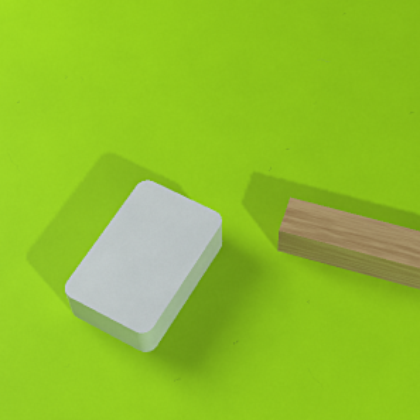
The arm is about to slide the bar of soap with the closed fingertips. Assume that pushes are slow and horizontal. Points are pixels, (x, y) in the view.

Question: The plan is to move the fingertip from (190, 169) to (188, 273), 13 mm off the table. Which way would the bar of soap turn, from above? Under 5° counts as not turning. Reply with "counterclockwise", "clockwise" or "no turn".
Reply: clockwise
